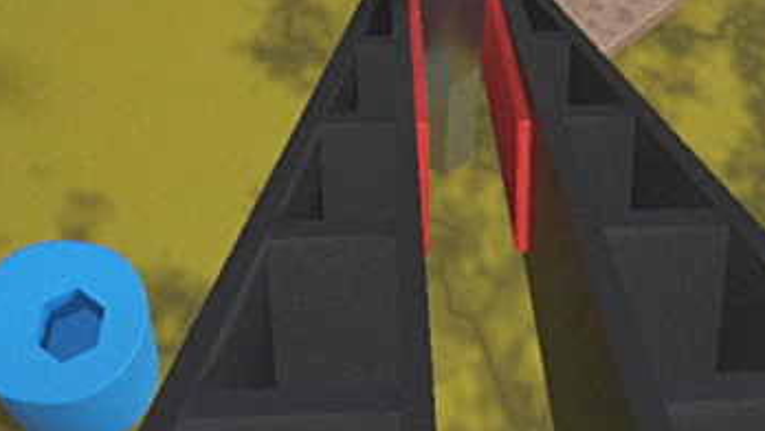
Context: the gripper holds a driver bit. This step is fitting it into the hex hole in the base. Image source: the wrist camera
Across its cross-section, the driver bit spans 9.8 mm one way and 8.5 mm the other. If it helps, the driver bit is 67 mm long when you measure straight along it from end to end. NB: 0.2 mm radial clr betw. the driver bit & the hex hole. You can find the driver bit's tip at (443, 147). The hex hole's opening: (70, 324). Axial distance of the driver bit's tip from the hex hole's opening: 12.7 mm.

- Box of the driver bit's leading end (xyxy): [419, 124, 467, 171]
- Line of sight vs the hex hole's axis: 15 deg
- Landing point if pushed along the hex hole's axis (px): (429, 176)
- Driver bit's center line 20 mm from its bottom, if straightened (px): (468, 94)
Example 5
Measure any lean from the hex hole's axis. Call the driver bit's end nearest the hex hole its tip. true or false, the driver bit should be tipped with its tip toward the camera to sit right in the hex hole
false
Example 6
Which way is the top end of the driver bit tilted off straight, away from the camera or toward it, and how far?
Away from the camera, 7 degrees
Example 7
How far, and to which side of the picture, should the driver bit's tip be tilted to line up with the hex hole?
9° to the left
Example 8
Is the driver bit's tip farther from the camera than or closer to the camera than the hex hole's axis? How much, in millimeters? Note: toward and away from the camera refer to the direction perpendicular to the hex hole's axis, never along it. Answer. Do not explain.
26.6 mm farther
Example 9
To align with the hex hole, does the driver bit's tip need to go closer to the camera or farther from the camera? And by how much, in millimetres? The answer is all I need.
26.6 mm closer
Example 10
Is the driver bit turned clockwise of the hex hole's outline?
No.
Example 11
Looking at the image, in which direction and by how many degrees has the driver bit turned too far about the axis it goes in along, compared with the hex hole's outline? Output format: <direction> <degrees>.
counterclockwise 3
